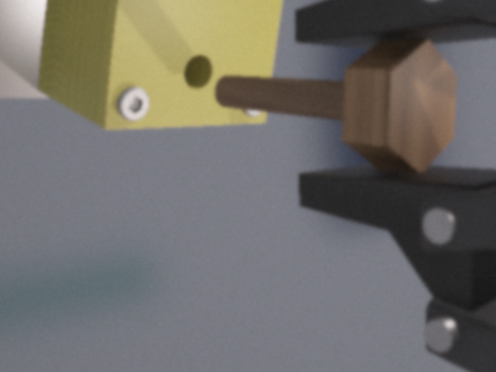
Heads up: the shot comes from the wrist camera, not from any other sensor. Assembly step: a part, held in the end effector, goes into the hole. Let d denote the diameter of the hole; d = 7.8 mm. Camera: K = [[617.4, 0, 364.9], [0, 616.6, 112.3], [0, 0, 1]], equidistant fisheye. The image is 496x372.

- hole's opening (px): (198, 72)
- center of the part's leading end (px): (227, 91)
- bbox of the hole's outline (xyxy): [183, 54, 212, 89]
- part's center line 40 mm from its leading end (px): (376, 103)
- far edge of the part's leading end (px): (239, 95)
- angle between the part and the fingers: 5 degrees
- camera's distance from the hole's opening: 13.7 cm
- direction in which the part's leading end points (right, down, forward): [-0.77, -0.07, 0.63]
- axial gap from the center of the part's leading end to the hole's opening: 9.1 mm
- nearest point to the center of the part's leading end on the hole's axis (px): (223, 79)
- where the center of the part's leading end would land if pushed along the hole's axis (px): (202, 83)

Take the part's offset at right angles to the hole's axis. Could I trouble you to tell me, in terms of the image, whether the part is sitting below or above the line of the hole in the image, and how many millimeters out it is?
Below, 2.0 mm

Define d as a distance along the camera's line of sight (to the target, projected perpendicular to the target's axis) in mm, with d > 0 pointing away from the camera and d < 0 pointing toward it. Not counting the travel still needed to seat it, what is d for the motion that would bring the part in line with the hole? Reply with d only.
-2.1

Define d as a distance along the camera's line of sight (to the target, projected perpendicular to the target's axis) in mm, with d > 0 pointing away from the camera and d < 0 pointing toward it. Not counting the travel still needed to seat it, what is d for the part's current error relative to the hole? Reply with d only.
2.1

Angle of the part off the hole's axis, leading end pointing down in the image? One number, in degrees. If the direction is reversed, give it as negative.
8

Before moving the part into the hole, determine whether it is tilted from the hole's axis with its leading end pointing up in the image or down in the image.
down

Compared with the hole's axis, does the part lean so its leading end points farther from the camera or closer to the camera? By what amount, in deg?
farther, 2 degrees

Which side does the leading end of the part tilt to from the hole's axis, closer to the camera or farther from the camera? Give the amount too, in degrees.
farther, 2 degrees
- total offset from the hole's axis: 2.9 mm
